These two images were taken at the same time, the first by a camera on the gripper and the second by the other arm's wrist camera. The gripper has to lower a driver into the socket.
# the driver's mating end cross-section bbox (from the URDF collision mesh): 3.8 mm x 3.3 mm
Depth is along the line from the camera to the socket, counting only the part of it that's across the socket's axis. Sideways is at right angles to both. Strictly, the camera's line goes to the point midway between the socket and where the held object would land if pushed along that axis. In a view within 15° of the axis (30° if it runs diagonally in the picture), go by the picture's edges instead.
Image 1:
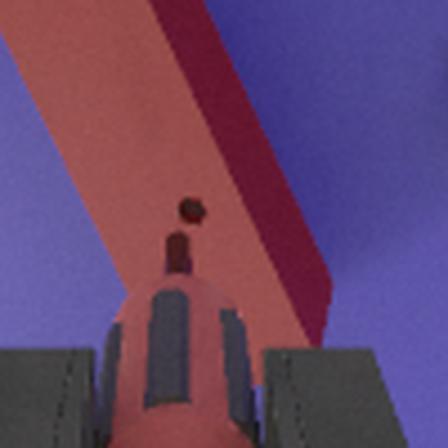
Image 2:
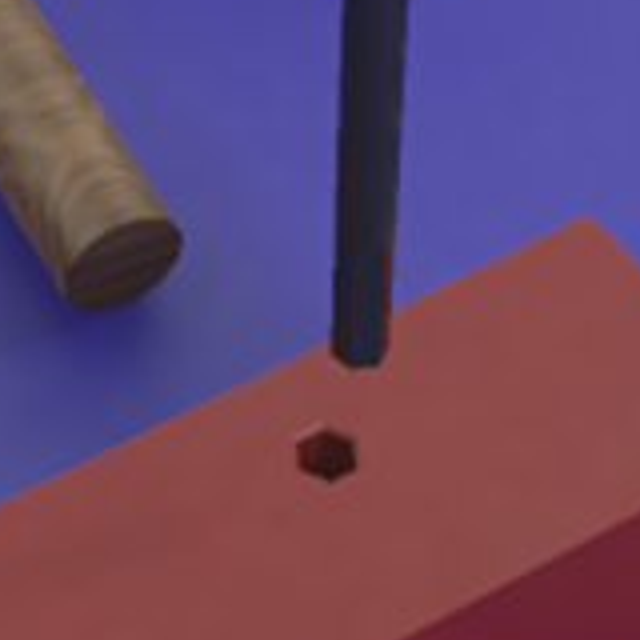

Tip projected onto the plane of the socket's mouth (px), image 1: [191, 217]
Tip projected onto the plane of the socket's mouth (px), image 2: [338, 450]
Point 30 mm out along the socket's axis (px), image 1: [149, 291]
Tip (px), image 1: [178, 242]
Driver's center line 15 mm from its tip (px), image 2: [367, 167]
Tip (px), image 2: [359, 353]
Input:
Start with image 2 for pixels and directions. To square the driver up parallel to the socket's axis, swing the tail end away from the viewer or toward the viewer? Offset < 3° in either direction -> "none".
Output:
Toward
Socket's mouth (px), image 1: [191, 211]
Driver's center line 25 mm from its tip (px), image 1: [178, 304]
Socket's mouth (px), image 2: [327, 452]
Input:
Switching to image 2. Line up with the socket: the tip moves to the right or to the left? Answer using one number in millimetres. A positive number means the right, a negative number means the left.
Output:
-0.7
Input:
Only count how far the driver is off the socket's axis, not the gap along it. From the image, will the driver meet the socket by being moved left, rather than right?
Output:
Yes
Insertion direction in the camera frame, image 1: [0.18, -0.24, 0.95]
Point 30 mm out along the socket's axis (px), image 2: [391, 148]
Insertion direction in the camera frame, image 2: [0.01, 0.58, 0.82]
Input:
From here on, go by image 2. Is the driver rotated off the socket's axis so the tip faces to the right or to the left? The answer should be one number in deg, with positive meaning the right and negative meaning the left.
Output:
7.0
